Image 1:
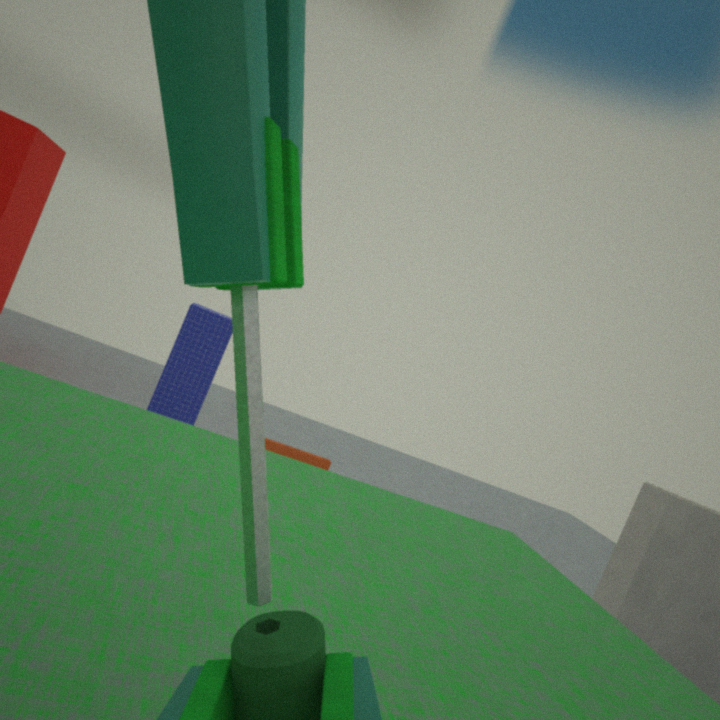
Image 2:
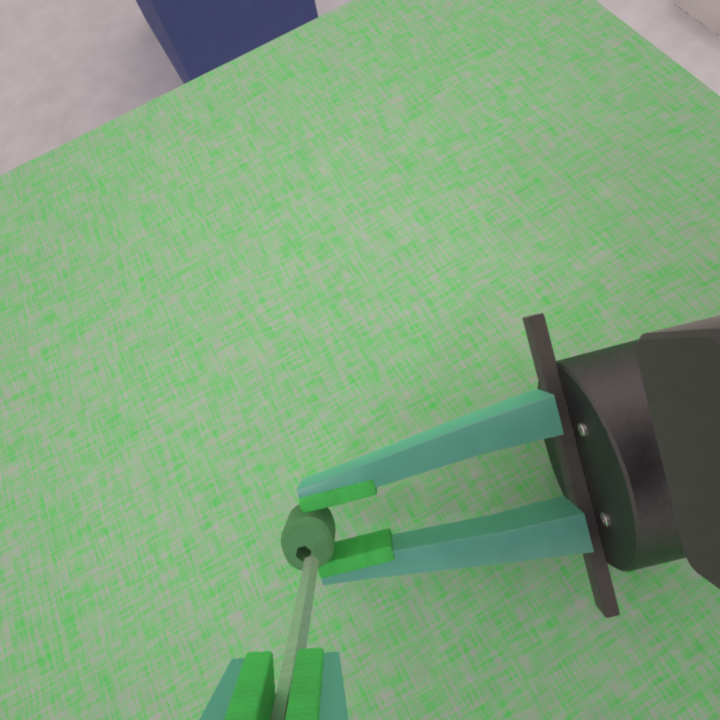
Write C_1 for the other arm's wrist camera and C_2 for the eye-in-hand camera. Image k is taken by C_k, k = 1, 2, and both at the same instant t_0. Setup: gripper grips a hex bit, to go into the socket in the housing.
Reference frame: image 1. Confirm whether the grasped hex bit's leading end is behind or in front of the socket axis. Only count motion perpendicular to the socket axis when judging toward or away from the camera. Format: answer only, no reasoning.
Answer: in front

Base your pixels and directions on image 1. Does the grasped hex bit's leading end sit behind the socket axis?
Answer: no

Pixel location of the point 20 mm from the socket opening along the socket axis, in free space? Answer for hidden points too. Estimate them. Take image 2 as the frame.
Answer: (297, 578)

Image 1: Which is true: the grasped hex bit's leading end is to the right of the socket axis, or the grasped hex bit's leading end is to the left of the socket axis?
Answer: left

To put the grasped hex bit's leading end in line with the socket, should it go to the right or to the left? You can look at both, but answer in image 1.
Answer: right

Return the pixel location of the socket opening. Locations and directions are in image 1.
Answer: (267, 626)

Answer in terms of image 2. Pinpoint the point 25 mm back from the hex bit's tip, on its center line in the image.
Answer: (304, 597)

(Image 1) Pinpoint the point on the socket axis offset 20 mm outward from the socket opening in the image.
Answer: (263, 540)

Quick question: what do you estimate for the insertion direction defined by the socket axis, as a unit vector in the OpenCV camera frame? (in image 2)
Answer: [-0.01, -0.04, 1.00]

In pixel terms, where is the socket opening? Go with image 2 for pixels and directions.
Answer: (303, 553)

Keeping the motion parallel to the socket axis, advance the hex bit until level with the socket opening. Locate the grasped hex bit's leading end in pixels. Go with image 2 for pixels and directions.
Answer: (313, 552)

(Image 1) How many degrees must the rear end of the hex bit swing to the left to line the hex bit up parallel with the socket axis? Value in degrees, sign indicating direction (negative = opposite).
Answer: 0

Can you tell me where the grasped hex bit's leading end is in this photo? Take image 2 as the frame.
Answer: (311, 562)

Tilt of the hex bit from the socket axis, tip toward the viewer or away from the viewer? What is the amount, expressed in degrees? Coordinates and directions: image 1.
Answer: 1 degree away

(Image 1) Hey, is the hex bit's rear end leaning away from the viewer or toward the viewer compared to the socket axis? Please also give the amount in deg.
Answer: 1 degree toward

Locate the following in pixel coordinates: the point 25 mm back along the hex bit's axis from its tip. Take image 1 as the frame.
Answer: (254, 487)

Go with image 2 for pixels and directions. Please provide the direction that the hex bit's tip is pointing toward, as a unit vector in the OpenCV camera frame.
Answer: [-0.02, -0.03, 1.00]

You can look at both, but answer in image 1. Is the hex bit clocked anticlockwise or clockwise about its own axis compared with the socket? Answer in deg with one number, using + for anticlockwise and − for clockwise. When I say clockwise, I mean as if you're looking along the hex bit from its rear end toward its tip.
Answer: +2

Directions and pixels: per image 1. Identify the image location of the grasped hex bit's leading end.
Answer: (259, 599)

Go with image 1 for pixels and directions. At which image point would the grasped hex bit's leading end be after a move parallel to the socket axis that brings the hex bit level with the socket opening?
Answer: (261, 636)
